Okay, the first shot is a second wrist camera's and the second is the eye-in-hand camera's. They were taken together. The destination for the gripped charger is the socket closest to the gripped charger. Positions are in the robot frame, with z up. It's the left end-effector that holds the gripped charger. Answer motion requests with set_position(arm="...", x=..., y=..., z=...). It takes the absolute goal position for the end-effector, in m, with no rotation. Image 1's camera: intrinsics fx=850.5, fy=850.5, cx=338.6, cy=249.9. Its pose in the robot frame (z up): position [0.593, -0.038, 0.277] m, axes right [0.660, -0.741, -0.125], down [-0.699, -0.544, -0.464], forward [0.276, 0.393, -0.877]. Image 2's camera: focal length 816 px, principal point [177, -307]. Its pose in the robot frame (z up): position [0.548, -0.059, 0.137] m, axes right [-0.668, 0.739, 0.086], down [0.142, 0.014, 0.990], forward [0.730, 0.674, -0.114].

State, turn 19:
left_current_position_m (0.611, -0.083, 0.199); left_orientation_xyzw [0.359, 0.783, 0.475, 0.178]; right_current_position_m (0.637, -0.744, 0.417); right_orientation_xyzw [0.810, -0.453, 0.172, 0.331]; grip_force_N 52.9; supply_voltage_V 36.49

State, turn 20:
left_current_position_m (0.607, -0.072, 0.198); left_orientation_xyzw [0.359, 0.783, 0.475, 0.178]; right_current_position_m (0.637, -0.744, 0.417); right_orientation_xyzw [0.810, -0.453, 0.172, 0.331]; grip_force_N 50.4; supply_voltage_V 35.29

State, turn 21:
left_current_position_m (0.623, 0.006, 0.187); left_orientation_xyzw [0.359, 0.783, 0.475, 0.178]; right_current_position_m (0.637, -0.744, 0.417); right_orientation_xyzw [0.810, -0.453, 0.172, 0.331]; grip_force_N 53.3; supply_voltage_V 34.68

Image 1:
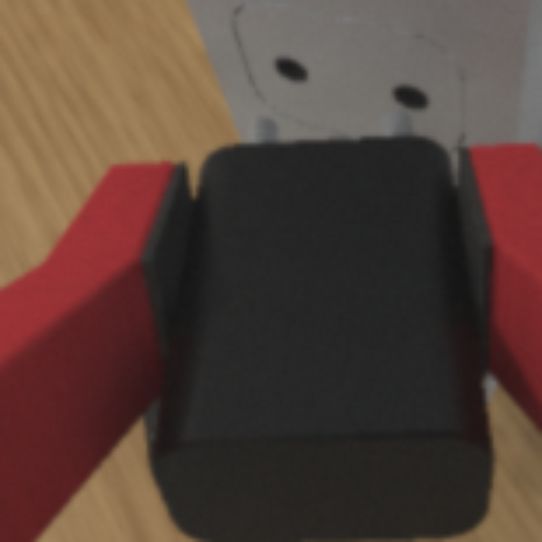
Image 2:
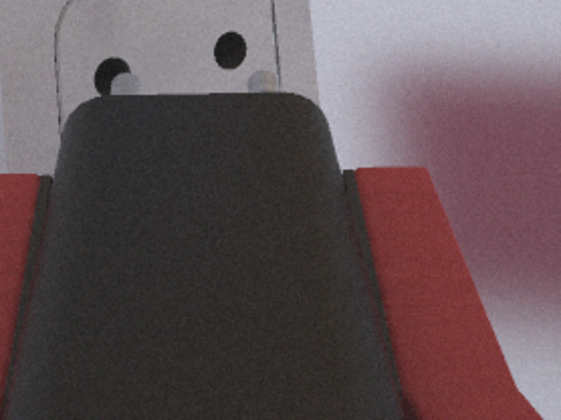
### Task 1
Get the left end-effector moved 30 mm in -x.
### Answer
set_position(arm="left", x=0.593, y=0.006, z=0.187)
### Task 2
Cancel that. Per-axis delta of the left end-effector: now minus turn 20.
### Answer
(0.016, 0.078, -0.011)
